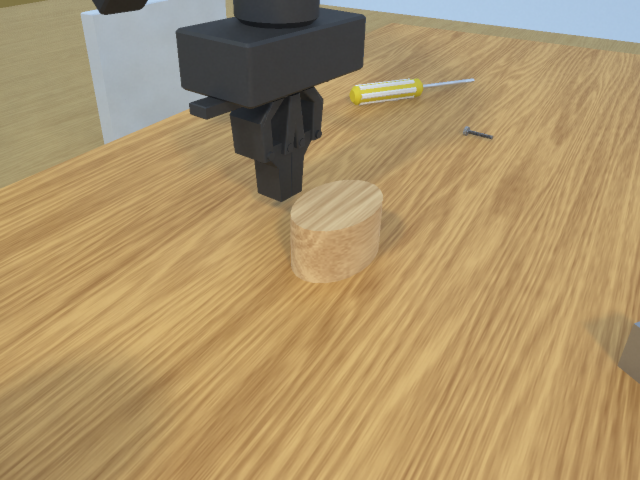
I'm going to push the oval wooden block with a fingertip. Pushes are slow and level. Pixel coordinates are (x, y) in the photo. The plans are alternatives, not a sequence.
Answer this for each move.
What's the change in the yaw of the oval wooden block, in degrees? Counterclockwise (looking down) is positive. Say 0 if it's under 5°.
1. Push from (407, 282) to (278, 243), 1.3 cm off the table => -54
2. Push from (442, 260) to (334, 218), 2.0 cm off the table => 0
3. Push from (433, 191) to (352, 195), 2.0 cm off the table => 26
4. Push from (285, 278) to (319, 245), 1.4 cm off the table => 0
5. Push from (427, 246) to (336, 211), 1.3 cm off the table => 45
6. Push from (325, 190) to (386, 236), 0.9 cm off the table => -57
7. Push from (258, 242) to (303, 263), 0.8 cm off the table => 38
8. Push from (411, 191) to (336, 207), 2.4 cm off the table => 28
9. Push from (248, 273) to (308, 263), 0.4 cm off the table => 20
